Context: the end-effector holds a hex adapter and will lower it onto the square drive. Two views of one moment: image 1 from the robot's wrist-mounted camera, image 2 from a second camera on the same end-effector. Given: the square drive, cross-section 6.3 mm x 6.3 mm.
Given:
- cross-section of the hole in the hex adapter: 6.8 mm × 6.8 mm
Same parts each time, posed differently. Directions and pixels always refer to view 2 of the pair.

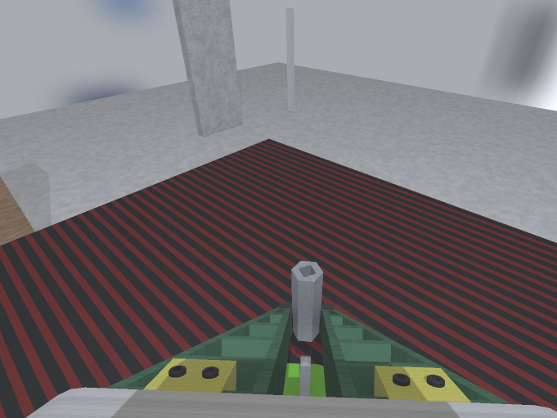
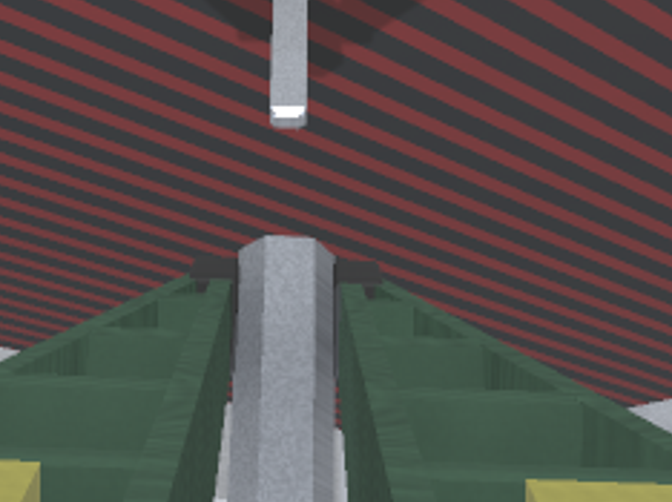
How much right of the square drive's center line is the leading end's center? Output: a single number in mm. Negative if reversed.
0.3
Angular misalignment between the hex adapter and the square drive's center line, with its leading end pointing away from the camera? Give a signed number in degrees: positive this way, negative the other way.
0
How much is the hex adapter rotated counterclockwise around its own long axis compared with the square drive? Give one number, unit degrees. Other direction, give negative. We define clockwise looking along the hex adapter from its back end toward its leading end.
25
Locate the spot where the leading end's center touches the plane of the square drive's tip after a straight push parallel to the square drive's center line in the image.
[289, 137]
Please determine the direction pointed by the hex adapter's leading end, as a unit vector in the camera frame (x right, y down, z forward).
[0.04, -0.82, 0.57]
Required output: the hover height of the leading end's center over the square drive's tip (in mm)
21.1

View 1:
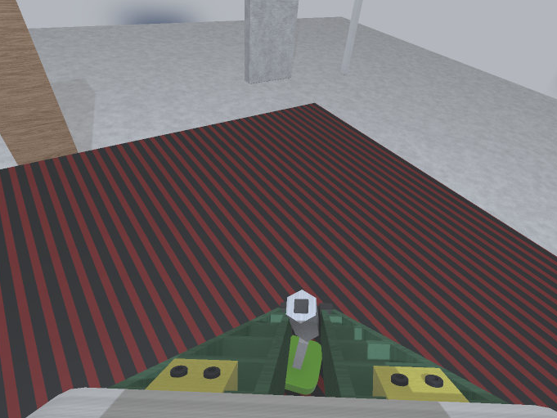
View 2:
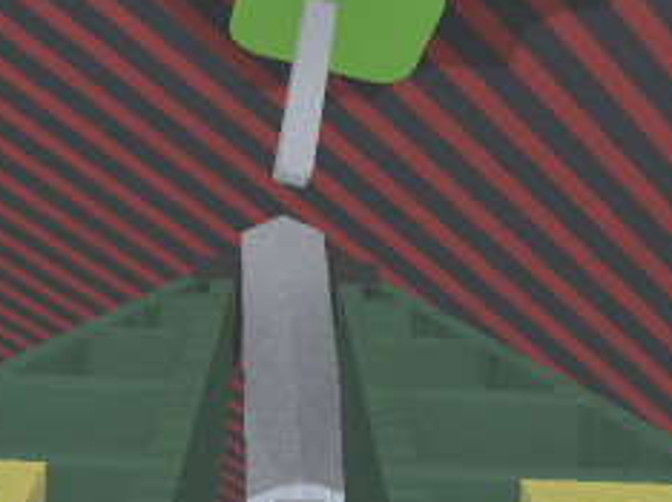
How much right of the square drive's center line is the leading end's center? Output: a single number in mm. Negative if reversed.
0.2
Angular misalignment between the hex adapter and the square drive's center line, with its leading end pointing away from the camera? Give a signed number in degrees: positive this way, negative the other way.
18
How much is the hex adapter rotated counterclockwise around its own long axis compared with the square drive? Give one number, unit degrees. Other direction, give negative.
11
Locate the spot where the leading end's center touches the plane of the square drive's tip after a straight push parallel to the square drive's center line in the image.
[293, 174]
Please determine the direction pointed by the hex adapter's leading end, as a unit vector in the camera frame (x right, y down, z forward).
[-0.03, -0.52, 0.86]
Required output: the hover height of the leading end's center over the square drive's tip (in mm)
14.8

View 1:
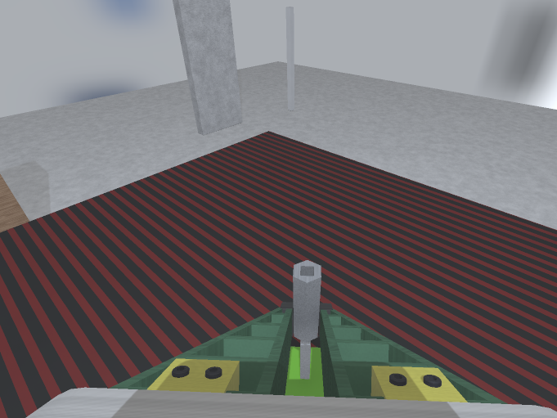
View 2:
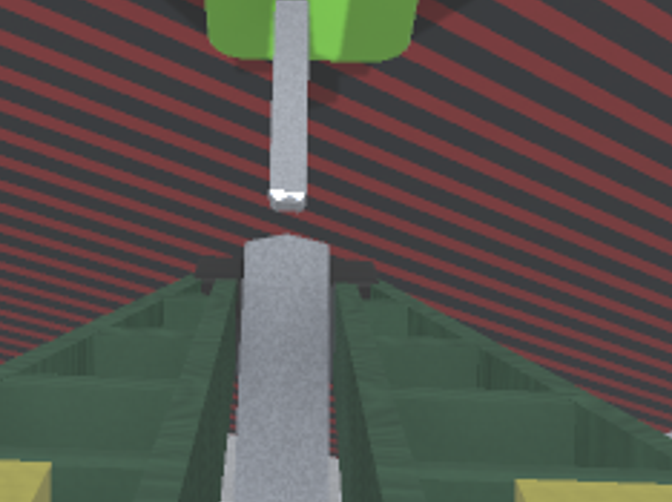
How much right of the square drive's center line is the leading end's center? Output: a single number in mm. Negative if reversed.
0.0
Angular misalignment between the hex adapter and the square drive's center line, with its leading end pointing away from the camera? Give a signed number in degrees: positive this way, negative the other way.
0
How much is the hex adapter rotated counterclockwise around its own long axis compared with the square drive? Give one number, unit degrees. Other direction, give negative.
0
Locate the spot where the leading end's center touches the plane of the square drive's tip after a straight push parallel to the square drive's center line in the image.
[287, 207]
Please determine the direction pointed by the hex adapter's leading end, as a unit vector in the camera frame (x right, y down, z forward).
[0.04, -0.82, 0.57]
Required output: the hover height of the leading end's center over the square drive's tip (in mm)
7.9
